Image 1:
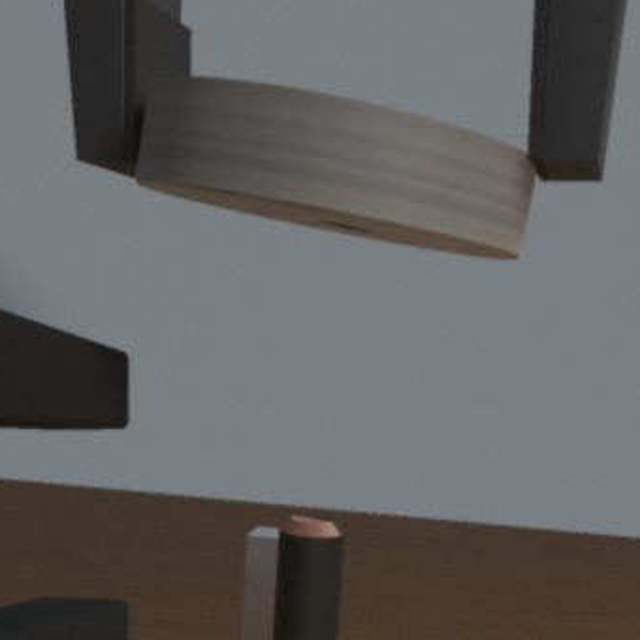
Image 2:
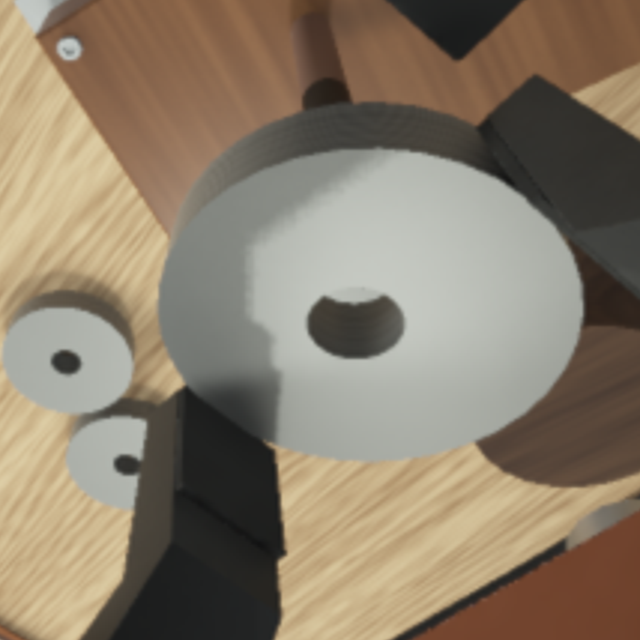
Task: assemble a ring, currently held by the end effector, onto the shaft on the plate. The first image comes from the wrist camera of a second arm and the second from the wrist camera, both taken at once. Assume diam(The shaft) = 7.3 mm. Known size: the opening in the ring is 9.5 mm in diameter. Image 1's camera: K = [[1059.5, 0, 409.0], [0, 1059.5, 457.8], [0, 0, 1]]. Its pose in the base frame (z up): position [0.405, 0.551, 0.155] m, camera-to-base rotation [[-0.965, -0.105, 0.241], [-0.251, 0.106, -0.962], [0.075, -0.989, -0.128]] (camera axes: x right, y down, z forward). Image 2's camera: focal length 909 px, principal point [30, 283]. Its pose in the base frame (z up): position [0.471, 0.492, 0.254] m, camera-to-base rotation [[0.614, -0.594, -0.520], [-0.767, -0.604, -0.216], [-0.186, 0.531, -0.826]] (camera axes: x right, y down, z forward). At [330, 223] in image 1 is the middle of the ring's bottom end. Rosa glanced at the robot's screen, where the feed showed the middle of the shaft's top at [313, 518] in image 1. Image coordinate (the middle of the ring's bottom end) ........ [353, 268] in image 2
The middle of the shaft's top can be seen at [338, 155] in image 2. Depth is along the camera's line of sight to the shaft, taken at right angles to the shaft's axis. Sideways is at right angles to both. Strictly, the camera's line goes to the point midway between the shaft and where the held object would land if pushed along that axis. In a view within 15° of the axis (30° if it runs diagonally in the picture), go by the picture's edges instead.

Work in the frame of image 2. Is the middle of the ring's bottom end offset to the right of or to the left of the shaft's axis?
Left

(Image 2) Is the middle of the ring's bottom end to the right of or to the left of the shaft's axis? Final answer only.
Left

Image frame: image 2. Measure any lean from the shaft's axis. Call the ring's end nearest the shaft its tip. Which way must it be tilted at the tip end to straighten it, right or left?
left

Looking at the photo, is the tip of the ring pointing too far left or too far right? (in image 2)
It's pointing too far right.

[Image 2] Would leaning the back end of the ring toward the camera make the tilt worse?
No

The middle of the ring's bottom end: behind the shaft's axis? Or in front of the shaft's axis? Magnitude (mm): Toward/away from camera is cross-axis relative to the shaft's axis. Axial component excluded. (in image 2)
1.1 mm in front
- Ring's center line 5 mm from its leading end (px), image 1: [339, 175]
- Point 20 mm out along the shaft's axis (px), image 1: [324, 336]
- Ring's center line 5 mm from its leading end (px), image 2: [354, 296]
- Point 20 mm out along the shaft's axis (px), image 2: [354, 224]
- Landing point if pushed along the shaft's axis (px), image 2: [328, 149]
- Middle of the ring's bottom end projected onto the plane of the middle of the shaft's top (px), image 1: [311, 521]

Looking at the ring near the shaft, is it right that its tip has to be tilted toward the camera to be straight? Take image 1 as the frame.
Yes

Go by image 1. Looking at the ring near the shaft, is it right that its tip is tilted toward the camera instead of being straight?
No
